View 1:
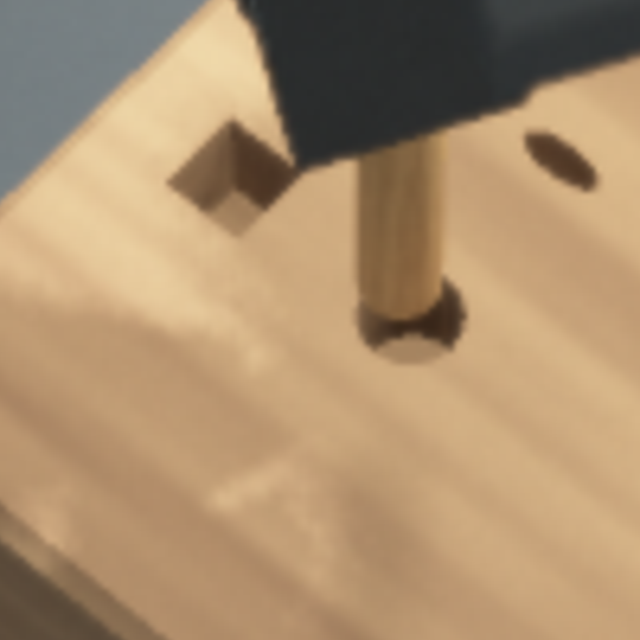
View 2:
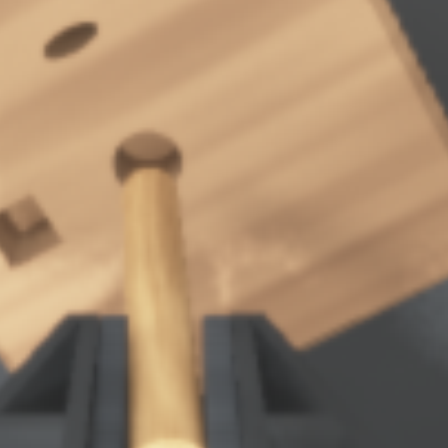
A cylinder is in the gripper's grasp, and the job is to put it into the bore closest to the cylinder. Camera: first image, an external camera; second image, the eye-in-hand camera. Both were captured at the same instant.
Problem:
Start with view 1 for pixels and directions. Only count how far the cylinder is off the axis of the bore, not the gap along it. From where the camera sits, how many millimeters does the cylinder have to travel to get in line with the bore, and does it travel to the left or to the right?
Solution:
0.7 mm, to the right

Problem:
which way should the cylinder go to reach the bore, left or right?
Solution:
right

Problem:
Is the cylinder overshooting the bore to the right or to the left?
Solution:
left
